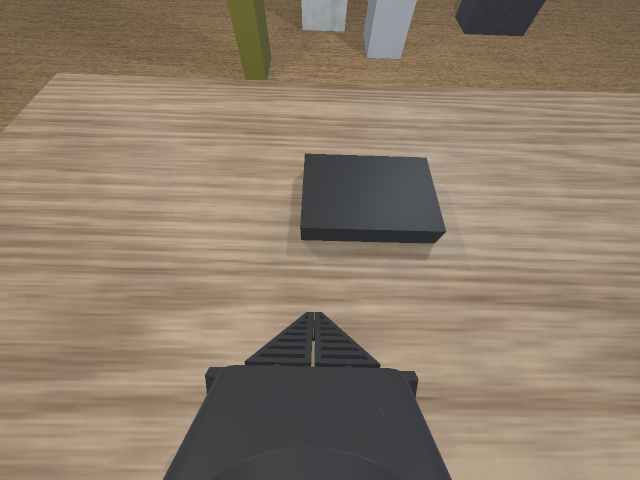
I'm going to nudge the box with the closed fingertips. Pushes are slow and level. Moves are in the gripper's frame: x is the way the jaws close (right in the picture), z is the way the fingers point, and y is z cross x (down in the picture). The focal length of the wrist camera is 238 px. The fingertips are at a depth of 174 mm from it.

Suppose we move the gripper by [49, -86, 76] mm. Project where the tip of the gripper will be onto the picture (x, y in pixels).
[368, 194]

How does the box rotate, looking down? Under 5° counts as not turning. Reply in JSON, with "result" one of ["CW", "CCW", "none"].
{"result": "none"}
